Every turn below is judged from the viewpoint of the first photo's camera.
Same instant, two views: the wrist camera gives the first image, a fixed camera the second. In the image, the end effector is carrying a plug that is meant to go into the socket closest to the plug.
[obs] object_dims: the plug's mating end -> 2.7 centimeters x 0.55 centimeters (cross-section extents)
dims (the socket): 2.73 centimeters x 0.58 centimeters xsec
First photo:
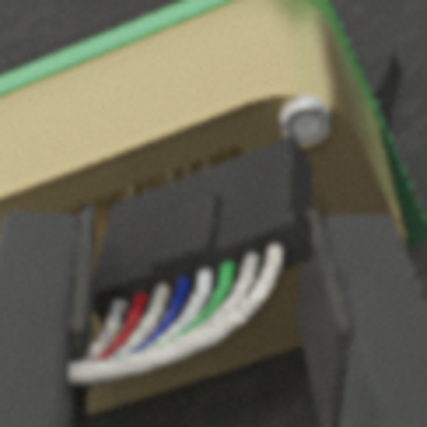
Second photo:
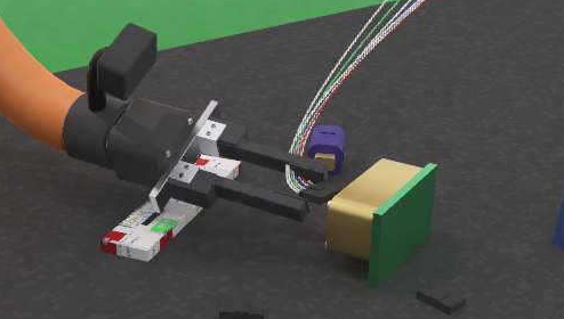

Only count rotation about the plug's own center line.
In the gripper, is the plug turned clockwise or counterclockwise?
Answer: Counterclockwise

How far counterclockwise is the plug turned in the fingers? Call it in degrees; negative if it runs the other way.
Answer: 31.6
